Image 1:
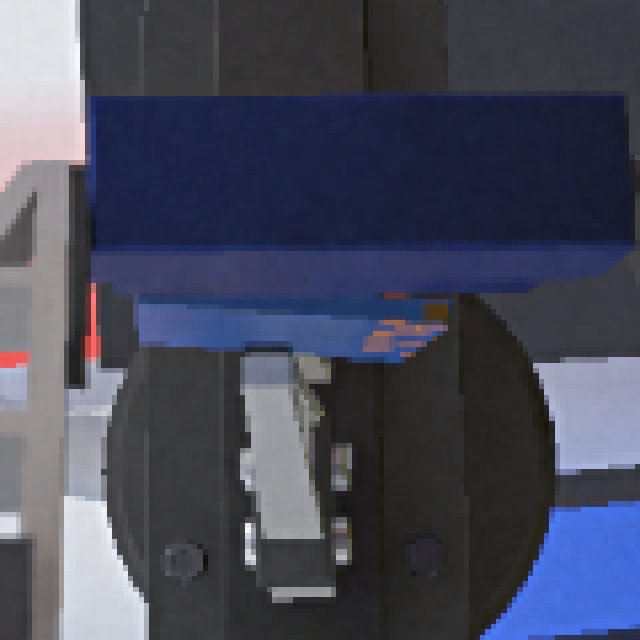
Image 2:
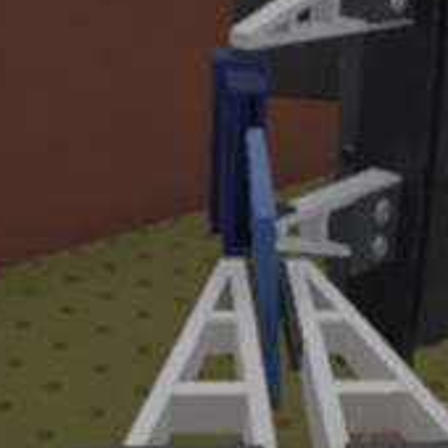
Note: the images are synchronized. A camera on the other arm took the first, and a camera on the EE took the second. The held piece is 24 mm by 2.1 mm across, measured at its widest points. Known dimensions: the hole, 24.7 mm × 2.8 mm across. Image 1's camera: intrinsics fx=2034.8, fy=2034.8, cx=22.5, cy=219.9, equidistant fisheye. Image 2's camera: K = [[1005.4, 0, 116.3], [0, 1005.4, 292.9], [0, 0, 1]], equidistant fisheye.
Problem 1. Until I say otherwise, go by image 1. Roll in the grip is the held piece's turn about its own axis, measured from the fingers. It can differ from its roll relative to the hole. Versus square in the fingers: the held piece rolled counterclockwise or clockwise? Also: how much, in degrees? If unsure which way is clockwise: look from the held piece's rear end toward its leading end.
counterclockwise, 5 degrees
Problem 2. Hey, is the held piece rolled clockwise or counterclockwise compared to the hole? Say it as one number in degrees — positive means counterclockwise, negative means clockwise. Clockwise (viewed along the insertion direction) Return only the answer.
+5
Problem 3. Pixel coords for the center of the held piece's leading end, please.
(293, 302)
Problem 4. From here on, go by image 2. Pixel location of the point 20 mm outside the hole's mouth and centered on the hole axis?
(257, 220)
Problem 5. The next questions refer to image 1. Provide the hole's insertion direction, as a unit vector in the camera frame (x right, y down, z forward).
[-0.04, -0.20, -0.98]
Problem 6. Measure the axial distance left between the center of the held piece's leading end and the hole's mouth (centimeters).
1.79 cm
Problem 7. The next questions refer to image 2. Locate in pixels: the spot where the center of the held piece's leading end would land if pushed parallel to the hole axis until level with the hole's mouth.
(248, 173)
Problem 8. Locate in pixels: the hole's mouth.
(245, 175)
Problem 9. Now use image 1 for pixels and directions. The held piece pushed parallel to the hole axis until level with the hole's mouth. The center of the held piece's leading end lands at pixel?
(316, 258)
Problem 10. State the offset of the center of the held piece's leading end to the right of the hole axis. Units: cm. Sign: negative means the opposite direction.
-0.04
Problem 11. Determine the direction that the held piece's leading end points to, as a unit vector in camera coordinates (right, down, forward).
[-0.07, -0.15, -0.99]
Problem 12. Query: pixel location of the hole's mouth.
(322, 251)
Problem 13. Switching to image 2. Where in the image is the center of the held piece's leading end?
(259, 212)
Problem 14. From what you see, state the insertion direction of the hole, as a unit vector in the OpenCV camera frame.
[0.04, -0.42, 0.91]
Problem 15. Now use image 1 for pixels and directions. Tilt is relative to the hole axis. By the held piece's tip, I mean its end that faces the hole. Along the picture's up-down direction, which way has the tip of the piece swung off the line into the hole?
Downward
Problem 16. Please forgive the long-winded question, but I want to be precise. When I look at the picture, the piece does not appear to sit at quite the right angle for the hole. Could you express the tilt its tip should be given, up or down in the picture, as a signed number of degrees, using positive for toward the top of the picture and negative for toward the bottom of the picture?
+3°
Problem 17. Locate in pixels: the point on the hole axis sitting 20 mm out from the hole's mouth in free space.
(296, 301)
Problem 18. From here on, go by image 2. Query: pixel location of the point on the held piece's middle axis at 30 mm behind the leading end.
(268, 310)
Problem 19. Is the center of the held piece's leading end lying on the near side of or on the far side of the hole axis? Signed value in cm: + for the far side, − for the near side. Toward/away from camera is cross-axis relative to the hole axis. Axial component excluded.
-0.03
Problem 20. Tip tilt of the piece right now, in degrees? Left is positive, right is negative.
-3°
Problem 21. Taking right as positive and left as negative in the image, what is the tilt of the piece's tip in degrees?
3°
